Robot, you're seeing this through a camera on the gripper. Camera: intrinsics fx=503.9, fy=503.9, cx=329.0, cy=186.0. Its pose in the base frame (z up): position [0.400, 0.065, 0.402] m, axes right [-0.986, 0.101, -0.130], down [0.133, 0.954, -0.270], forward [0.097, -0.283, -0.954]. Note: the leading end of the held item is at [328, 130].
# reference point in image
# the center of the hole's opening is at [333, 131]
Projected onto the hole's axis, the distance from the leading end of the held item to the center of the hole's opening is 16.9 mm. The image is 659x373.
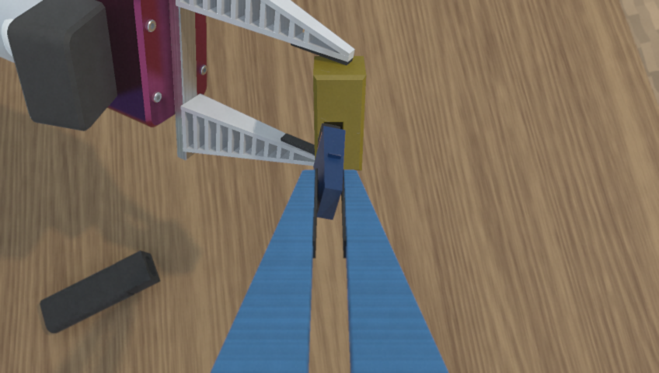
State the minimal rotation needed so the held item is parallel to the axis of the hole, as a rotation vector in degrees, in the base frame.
[2, 0, 0]

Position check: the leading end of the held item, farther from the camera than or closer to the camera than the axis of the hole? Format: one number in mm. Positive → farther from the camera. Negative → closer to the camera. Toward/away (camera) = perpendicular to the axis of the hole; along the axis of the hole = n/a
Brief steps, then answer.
Leading end at [328, 130], hole at [333, 131]
Gap along the axis ≈ 16.9 mm
Pushed straight in, it lands at [328, 108]
Its miss has a component of 22.8 px closer to the camera
Scale that way ≈ 2.26 px/mm
Offset = 22.8 / 2.26 = 10.1 mm
Final answer: -10.1

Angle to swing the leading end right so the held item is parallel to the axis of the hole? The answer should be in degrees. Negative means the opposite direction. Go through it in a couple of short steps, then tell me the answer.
Leading end at [328, 130]
30 mm back along its center line: [328, 180]
If it were straight, that would be at [328, 178]
The difference has a component of 0.1 px right
At about 3.21 px/mm, that's 0.1 / 3.21 = 0.0 mm
Its rear end leans asin(0.0 / 30) = 0° that way
Final answer: 0

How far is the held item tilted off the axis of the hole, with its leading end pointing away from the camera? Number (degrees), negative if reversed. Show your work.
Leading end at [328, 130]
30 mm back along its center line: [328, 180]
If it were straight, that would be at [328, 178]
The difference has a component of 2.1 px farther from the camera
At about 2.62 px/mm, that's 2.1 / 2.62 = 0.8 mm
Its rear end leans asin(0.8 / 30) = 2° that way, so its leading end points closer to the camera
Final answer: -2

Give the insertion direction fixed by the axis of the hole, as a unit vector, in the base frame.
[0.00, -0.79, -0.61]

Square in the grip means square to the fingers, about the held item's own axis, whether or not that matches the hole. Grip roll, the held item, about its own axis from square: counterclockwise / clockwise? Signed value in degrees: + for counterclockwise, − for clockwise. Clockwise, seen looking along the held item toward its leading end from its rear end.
-13

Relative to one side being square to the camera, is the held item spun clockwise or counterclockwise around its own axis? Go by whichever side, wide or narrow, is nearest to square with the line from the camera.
clockwise

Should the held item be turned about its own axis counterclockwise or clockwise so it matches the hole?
counterclockwise

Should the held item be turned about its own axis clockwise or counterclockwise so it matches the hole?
counterclockwise
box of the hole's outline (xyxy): [323, 122, 343, 139]
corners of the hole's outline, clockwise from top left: [323, 122], [343, 122], [342, 139], [323, 139]
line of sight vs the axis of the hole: 30 deg
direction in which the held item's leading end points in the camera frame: [0.00, -0.61, 0.79]
